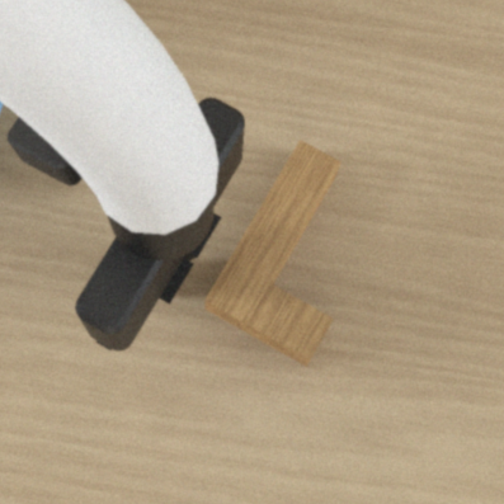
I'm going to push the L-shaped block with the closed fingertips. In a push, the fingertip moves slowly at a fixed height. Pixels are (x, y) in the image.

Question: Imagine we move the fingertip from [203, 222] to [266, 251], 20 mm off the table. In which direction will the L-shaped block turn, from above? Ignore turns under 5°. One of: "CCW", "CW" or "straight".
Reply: straight
